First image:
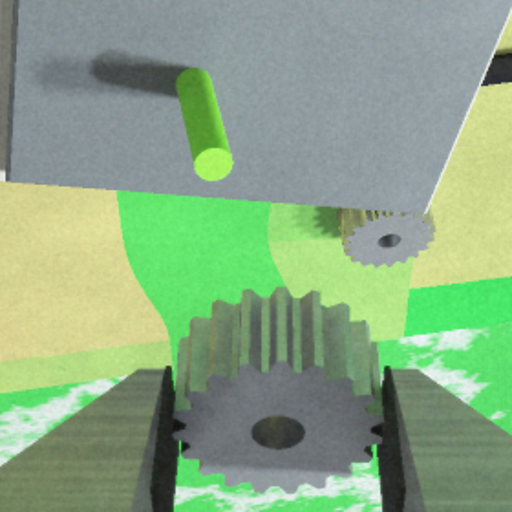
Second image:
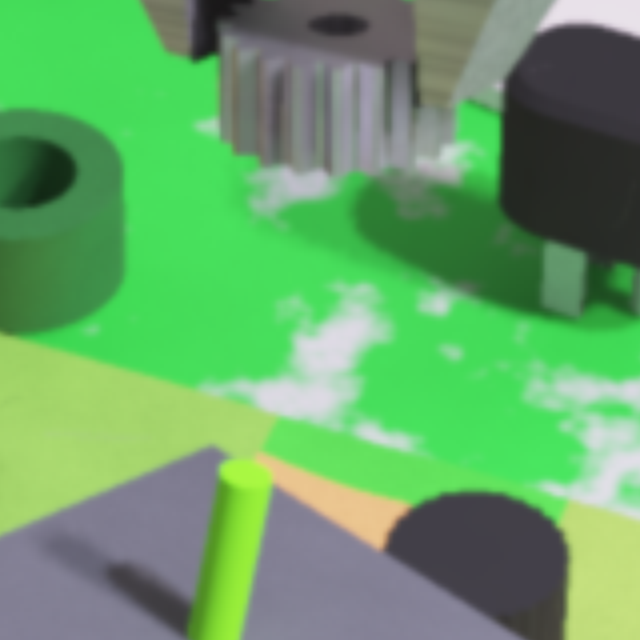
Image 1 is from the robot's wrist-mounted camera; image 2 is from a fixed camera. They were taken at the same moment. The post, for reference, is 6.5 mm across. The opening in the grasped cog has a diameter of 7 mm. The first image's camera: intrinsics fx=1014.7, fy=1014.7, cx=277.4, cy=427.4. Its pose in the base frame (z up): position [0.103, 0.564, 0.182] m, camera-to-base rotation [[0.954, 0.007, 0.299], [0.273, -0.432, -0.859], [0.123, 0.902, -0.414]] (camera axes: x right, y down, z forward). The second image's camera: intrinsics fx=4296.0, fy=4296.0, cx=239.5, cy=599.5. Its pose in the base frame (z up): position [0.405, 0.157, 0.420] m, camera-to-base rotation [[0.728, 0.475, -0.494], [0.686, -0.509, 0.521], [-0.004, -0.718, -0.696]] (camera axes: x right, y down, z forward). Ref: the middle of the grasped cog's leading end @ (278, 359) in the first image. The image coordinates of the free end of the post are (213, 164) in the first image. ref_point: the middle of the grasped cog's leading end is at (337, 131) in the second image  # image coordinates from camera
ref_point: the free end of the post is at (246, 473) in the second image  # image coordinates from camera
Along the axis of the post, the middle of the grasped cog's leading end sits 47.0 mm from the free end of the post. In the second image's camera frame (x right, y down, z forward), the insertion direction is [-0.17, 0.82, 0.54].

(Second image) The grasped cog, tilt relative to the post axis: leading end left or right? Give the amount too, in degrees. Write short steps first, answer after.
Leading end at (337, 131)
10 mm back along its center line: (338, 49)
If it were straight, that would be at (353, 53)
The difference has a component of 15.4 px left
At about 8.82 px/mm, that's 15.4 / 8.82 = 1.7 mm
Its rear end leans asin(1.7 / 10) = 10° that way, so its leading end points right
Answer: 10° right
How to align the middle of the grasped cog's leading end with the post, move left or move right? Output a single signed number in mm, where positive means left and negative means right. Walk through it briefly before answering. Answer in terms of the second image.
Leading end at (337, 131), post at (246, 473)
Gap along the axis ≈ 47.0 mm
Pushed straight on, it lands at (266, 474)
Its miss has a component of 20.3 px right
Scale that way ≈ 8.3 px/mm
Offset = 20.3 / 8.3 = 2.4 mm
Answer: 2.4
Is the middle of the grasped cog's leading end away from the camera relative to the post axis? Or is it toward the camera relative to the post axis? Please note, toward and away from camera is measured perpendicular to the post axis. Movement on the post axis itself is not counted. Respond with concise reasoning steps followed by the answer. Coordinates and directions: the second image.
The second image: leading end at (337, 131), post at (246, 473)
The first image: leading end at (278, 359), post at (213, 164)
Let g be the gap along the axis, d the offset away from the second image's camera, and s the offset to the right in the second image
s ≈ 2.4 mm
In the second image it looks 40.6 mm out along the axis: 0.86 g + 0.52 d = 40.6
In the first image it looks 27.1 mm out along the axis: 0.6 g - 0.78 d - 0.19 s = 27.1
Solving: g = 46.8 mm, d = 0.7 mm
Answer: away
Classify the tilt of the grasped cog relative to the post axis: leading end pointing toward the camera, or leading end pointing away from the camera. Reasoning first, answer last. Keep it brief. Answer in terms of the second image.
If it were straight, the grasped cog would be seen about 63° from end-on
It's seen about 68° from end-on
Its rear end leans 68 - 63 = 5° away from the camera, so its leading end points toward the camera
Answer: toward
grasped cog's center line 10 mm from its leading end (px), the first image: (278, 415)
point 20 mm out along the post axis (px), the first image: (232, 242)
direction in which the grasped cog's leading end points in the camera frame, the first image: [0.00, -0.78, 0.63]
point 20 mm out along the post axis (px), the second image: (275, 331)
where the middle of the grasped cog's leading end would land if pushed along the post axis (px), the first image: (224, 155)
